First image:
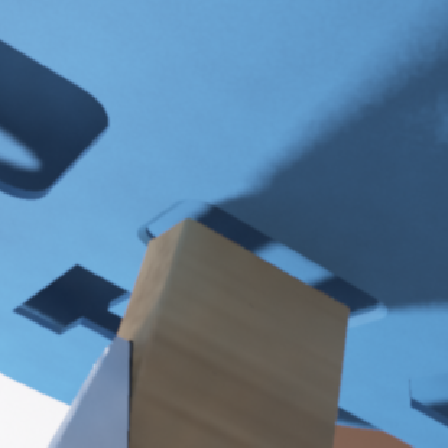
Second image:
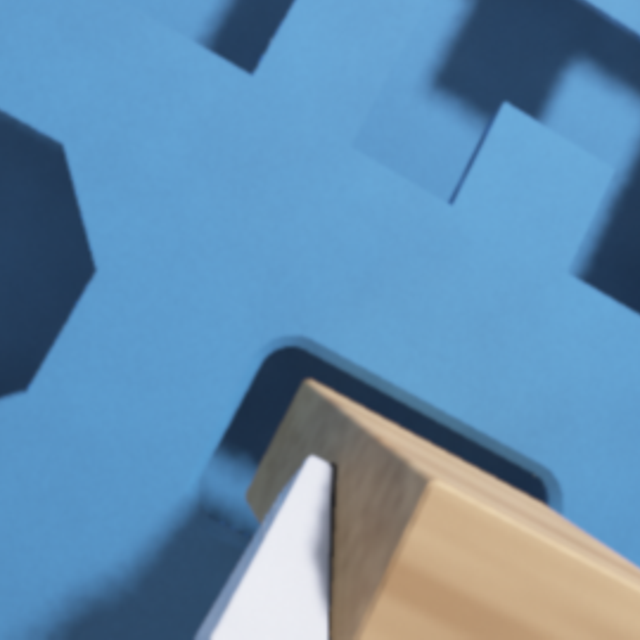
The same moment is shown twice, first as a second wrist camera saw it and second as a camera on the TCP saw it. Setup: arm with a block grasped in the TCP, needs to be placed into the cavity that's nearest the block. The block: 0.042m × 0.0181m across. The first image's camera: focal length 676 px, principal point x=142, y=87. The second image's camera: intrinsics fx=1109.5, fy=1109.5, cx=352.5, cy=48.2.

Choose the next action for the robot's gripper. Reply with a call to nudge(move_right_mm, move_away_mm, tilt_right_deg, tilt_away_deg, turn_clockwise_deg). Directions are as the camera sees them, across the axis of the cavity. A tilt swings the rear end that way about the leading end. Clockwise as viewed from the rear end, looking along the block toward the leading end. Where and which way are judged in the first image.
nudge(2.1, 0.5, 0, 0, 0)
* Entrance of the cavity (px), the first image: x=258, y=272
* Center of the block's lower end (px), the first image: x=248, y=274
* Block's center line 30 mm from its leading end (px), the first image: x=215, y=415
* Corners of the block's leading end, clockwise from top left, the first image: x=150, y=241, x=189, y=216, x=349, y=307, x=299, y=323
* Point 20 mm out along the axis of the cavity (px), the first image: x=238, y=362
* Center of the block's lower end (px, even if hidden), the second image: x=400, y=503
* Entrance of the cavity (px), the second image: x=383, y=498
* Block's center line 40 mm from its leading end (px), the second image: x=515, y=610
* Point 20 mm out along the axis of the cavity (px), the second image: x=431, y=543
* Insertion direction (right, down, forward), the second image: [-0.27, 0.11, 0.96]
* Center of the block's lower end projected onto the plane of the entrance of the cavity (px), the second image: x=398, y=501
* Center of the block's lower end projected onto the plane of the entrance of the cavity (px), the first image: x=249, y=269

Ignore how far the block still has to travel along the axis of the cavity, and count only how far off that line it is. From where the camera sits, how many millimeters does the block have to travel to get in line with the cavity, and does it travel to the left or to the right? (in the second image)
2.1 mm, to the left

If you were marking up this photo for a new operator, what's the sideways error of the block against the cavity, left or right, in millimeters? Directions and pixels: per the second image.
Right, 2.1 mm
